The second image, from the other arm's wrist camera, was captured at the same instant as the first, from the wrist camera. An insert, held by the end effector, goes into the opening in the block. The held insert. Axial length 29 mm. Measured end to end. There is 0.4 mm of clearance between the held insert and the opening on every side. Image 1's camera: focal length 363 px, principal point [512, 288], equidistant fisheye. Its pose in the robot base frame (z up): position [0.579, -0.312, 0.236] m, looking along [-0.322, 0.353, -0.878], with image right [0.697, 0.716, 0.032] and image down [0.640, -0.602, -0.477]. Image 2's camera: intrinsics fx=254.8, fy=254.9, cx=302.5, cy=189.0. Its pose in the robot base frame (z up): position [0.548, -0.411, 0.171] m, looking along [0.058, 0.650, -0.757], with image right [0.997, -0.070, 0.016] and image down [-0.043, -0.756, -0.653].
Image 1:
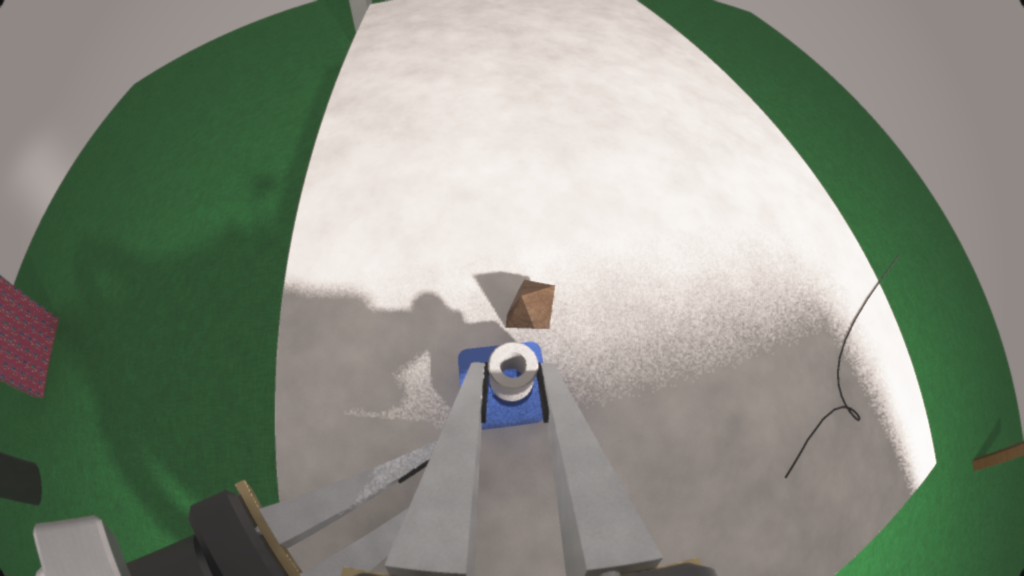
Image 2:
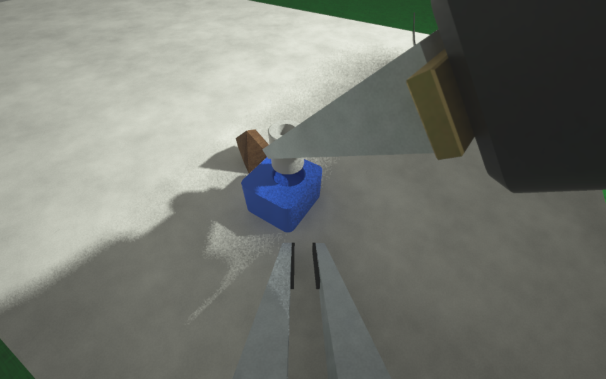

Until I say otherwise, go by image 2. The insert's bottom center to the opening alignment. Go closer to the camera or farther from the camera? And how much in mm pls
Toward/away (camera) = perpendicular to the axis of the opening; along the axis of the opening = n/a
Closer, 0.3 mm
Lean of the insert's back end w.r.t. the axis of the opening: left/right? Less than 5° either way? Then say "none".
none
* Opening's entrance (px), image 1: [510, 385]
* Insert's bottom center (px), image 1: [511, 380]
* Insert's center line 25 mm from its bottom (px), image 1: [512, 367]
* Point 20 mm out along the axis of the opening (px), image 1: [512, 376]
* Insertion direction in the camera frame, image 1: [-0.03, 0.48, 0.88]
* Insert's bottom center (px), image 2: [287, 162]
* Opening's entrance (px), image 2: [288, 173]
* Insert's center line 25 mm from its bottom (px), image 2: [286, 135]
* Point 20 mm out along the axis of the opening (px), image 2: [287, 154]
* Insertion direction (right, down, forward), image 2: [-0.02, 0.65, 0.76]
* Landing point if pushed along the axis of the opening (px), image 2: [288, 173]
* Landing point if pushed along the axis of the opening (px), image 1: [510, 384]
